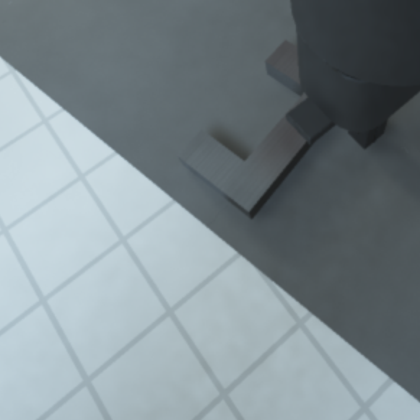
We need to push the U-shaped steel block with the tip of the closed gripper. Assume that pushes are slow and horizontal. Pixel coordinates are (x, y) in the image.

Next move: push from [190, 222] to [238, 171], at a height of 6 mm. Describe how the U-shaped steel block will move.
It slides along with almost no turn.
